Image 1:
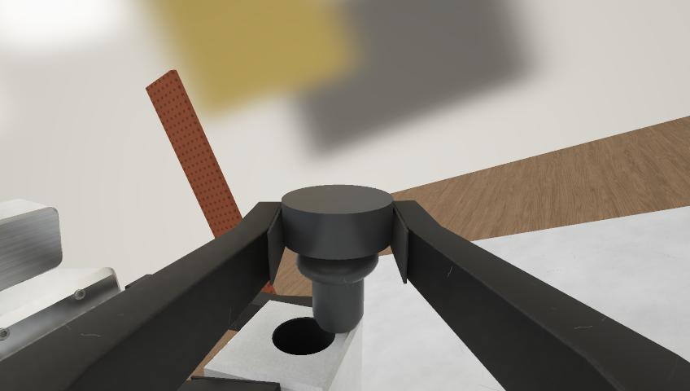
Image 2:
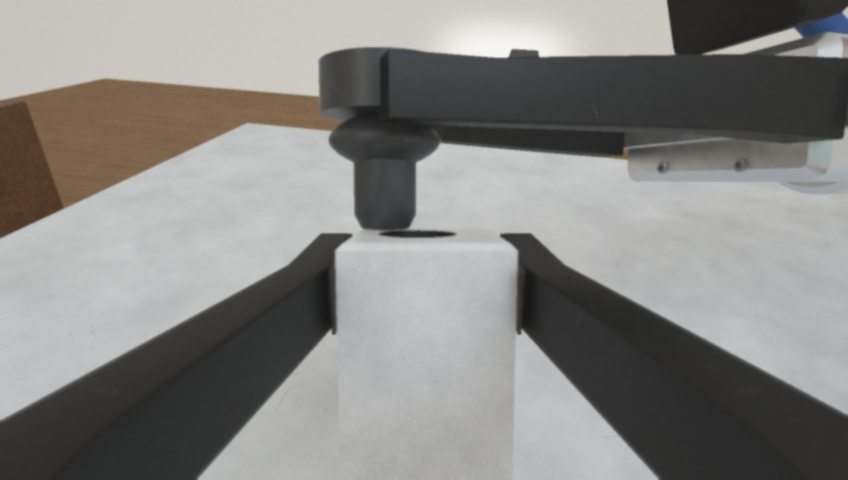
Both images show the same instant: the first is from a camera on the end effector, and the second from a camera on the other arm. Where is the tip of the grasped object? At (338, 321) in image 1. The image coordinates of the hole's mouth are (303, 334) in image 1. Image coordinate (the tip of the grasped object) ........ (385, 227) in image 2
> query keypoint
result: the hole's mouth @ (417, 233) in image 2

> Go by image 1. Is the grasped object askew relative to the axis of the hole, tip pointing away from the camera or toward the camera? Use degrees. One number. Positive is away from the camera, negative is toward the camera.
0

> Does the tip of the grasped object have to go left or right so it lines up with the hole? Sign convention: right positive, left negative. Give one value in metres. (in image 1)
-0.0125

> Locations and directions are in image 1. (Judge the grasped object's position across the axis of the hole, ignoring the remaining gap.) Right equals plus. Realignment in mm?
-12.5 mm

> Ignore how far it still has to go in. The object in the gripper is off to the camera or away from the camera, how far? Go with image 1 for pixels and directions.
Away from the camera, 5.9 mm.

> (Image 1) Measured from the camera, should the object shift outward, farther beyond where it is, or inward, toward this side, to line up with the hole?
Inward
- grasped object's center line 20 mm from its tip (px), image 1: (338, 272)
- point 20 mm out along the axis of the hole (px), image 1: (302, 283)
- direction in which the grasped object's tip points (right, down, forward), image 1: [0.00, 0.97, 0.26]
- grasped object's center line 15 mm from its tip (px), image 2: (385, 177)
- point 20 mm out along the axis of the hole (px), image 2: (417, 162)
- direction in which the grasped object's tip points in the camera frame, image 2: [0.00, 0.99, 0.12]
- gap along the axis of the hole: 0.0010 m
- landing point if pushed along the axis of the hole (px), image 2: (385, 230)
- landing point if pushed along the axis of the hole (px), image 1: (338, 323)

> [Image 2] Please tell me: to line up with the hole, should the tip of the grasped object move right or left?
right
